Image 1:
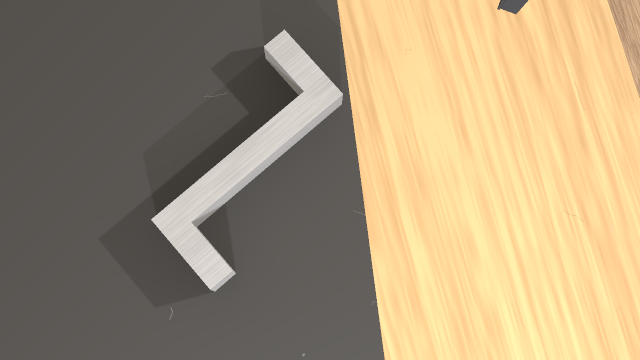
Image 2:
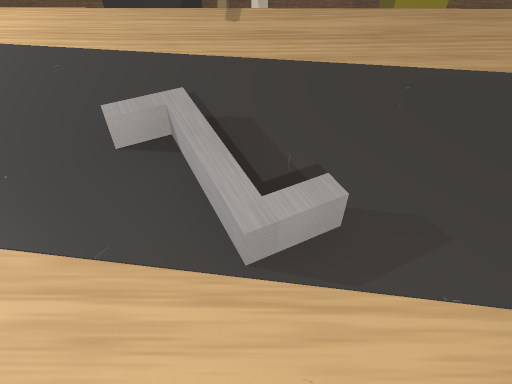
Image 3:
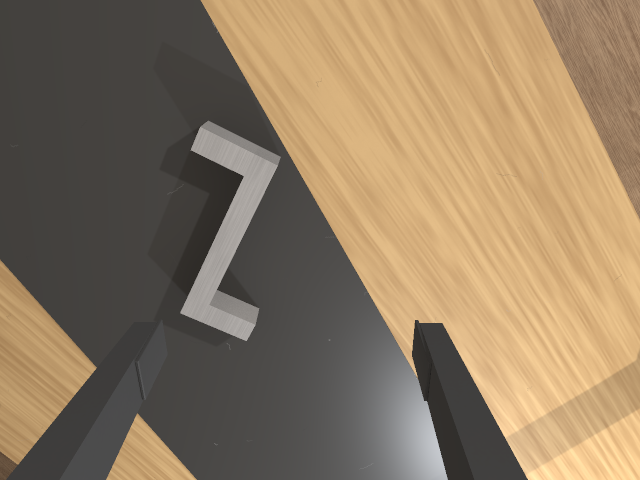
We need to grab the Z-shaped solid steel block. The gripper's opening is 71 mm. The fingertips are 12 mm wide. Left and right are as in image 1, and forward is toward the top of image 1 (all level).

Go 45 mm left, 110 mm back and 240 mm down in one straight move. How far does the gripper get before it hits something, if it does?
About 250 mm
